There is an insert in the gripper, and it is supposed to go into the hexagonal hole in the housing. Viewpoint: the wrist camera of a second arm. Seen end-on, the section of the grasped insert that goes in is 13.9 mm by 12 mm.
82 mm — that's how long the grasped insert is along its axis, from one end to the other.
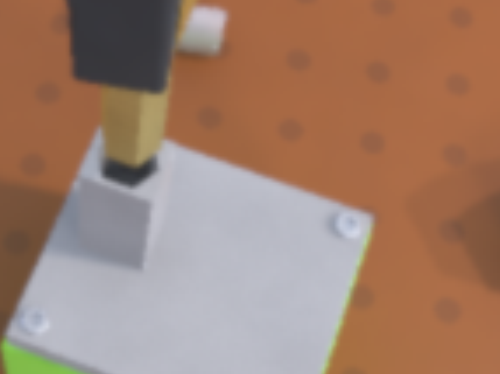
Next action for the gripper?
It's lined up and straight, so guide it straight in.
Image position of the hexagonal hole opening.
(127, 159)
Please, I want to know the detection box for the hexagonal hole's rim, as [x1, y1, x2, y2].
[97, 131, 158, 188]
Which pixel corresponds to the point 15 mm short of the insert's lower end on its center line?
(133, 103)
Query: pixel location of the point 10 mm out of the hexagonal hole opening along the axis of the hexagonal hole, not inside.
(129, 138)
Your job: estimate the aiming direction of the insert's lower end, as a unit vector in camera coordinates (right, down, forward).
[-0.03, 0.42, 0.91]
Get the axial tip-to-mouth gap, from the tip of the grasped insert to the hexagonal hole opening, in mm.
10.6 mm
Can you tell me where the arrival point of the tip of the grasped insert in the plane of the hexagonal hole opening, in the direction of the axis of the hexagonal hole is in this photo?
(129, 159)
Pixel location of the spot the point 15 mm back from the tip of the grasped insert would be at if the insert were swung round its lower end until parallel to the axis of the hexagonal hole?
(133, 103)
